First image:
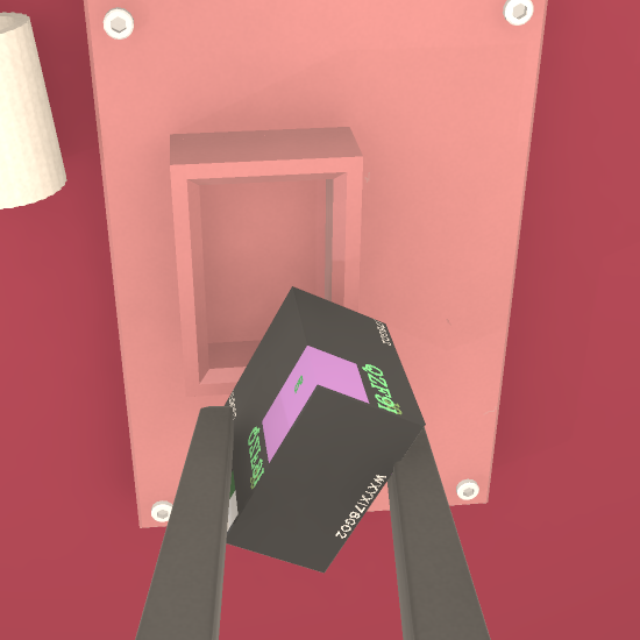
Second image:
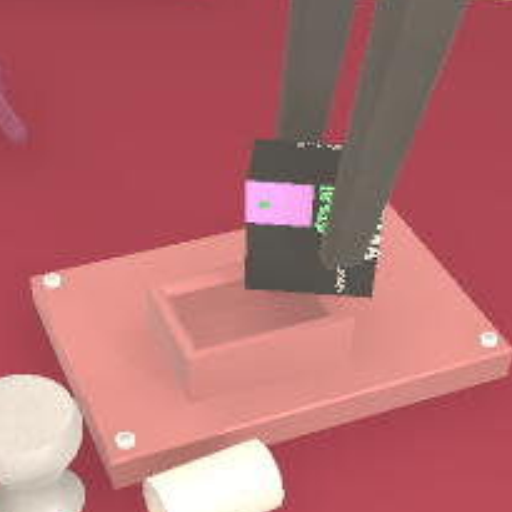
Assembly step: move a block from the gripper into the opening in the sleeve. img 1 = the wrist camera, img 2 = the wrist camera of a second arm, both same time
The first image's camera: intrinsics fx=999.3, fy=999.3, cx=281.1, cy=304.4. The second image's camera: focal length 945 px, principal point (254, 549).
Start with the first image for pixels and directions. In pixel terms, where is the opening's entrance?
(269, 283)

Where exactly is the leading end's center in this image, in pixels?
(296, 376)

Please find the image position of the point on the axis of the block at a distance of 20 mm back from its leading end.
(311, 441)

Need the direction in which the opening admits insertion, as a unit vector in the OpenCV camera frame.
[-0.09, -0.49, 0.87]

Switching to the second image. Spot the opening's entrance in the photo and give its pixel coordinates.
(249, 300)

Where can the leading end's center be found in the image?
(309, 271)

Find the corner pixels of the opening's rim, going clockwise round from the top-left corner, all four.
(168, 290), (295, 260), (331, 310), (199, 344)

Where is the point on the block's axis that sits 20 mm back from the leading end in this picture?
(315, 205)

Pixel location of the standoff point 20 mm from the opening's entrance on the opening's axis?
(251, 234)

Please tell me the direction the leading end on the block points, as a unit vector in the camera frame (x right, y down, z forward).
[-0.02, 0.61, 0.79]

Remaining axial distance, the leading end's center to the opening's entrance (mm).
0 mm

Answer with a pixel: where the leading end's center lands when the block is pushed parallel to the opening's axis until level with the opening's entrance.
(309, 273)

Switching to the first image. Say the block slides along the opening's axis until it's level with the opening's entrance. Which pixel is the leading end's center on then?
(296, 374)

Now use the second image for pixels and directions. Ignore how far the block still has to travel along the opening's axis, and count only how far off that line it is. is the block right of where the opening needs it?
yes

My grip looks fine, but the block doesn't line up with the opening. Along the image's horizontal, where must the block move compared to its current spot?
To the left of it.

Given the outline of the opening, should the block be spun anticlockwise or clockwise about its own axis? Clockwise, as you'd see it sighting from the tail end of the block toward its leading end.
anticlockwise

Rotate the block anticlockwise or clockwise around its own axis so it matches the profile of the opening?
anticlockwise

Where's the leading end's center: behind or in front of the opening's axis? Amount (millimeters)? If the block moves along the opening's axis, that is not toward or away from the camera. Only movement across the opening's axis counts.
13 mm behind

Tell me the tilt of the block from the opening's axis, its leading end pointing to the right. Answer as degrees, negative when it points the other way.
0

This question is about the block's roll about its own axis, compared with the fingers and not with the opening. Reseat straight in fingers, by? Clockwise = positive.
-27°

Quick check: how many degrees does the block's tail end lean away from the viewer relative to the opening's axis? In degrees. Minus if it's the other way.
+1
